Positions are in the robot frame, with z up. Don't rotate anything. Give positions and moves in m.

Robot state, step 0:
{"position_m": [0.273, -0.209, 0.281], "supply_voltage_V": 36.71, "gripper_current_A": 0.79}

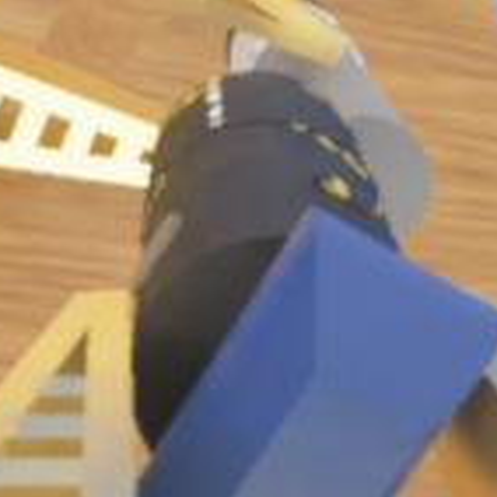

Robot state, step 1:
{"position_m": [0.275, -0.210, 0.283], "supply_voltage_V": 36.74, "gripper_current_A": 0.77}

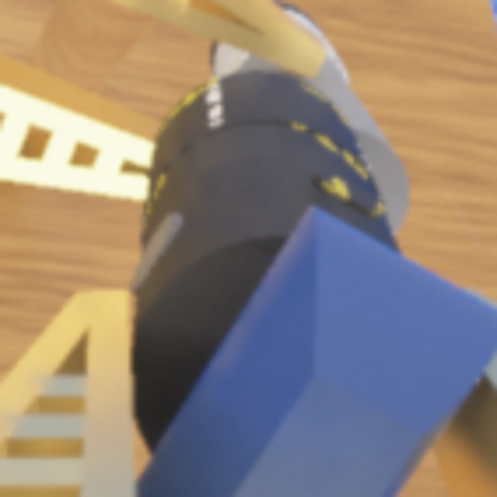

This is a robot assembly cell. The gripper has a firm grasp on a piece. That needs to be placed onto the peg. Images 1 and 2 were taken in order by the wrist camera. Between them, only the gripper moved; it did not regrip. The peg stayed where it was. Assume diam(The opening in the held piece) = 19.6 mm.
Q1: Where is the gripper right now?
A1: [0.275, -0.210, 0.283]
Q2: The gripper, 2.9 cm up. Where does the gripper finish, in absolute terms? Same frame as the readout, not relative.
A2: [0.275, -0.210, 0.312]
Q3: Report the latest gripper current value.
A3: 0.77 A
